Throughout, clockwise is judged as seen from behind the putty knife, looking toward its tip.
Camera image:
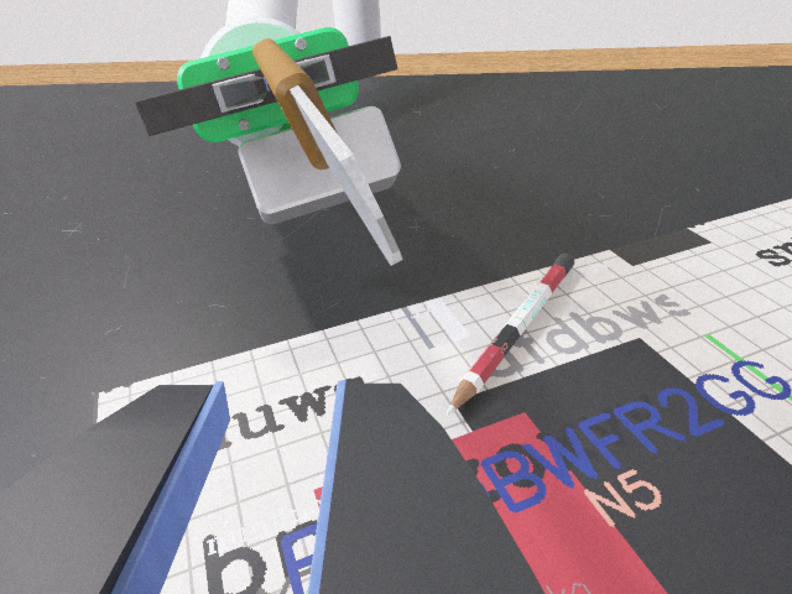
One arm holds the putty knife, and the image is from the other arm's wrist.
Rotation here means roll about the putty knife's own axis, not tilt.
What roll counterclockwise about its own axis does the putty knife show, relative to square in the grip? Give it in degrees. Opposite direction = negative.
-12

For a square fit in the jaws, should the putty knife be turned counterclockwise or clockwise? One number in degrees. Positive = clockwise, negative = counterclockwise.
-12
